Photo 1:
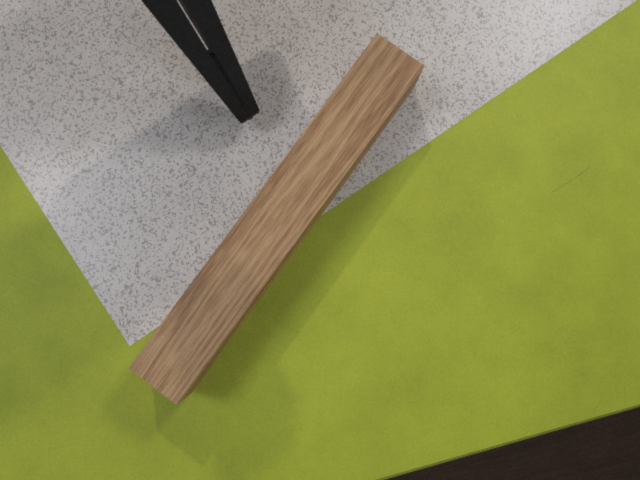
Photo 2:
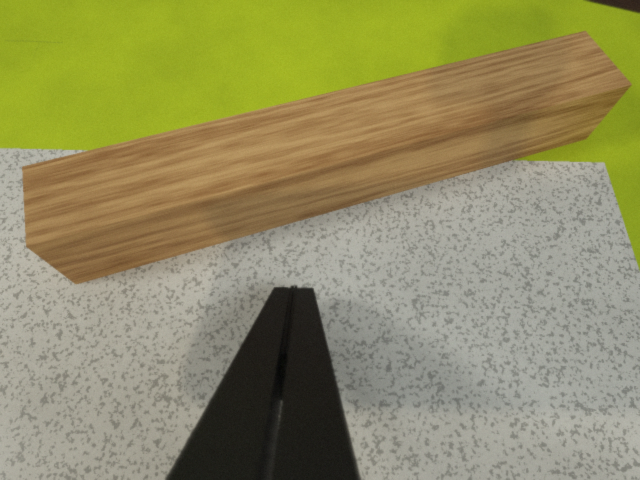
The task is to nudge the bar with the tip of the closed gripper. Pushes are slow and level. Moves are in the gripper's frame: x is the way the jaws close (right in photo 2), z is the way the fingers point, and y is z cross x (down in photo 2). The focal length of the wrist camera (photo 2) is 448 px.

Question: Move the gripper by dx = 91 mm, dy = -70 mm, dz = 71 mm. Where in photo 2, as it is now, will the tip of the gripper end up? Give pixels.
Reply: (513, 89)

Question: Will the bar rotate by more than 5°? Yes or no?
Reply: Yes

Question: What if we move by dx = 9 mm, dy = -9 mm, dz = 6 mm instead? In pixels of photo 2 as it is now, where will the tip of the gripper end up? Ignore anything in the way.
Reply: (321, 273)

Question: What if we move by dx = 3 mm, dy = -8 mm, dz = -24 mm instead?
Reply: (300, 318)

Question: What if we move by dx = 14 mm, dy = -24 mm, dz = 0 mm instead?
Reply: (338, 236)

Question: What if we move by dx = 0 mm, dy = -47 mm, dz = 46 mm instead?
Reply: (301, 145)
